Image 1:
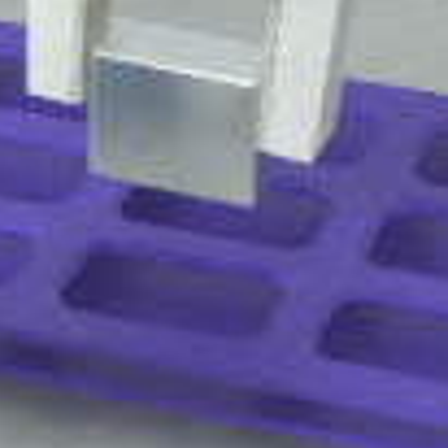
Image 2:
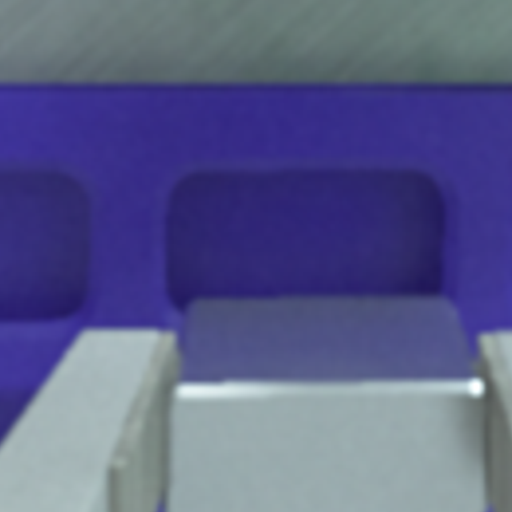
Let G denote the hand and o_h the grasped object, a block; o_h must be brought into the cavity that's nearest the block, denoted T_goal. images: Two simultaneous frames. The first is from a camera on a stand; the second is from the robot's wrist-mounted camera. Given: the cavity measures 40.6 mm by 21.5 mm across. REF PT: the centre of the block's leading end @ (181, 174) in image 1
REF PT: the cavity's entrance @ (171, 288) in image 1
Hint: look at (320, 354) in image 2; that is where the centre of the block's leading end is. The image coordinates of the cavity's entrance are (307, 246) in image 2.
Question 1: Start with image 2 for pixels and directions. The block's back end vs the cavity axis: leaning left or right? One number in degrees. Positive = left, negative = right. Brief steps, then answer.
Leading end at (320, 354)
20 mm back along its center line: (326, 427)
If it were straight, that would be at (333, 421)
The difference has a component of 8.7 px left
At about 9.18 px/mm, that's 8.7 / 9.18 = 0.9 mm
Its back end leans asin(0.9 / 20) = 3° that way, so its leading end points right
=> +3

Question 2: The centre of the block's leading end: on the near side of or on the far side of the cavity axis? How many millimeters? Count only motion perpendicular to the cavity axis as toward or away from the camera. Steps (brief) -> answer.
Image 2: leading end at (320, 354), cavity at (307, 246)
Image 1: leading end at (181, 174), cavity at (171, 288)
Let g be the gap along the axis, d the offset away from image 2's camera, and s the offset to the right in image 2
s ≈ -1.5 mm
In image 2 it looks 13.3 mm out along the axis: 0.27 g + 0.96 d + 0.01 s = 13.3
In image 1 it looks 21.5 mm out along the axis: 0.83 g + 0.56 d + 0.07 s = 21.5
Solving: g = 20.6 mm, d = 8.1 mm
=> 8.1 mm to the far side
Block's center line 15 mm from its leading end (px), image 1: (184, 105)
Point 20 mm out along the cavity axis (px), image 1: (169, 199)
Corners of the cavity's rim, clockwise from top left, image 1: (92, 240), (289, 277), (253, 338), (51, 299)
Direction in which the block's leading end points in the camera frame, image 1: [-0.03, 0.83, 0.56]
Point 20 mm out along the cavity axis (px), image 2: (317, 289)
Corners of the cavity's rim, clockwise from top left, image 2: (166, 172), (446, 171), (444, 317), (164, 323)
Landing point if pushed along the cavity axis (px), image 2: (309, 301)
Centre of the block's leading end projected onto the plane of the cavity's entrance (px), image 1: (183, 265)

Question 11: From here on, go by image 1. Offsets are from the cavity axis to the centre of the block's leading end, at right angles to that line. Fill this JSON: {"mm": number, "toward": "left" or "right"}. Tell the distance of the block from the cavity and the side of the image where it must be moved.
{"mm": 2.5, "toward": "left"}

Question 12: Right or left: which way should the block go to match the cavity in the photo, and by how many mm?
Left, 2.5 mm
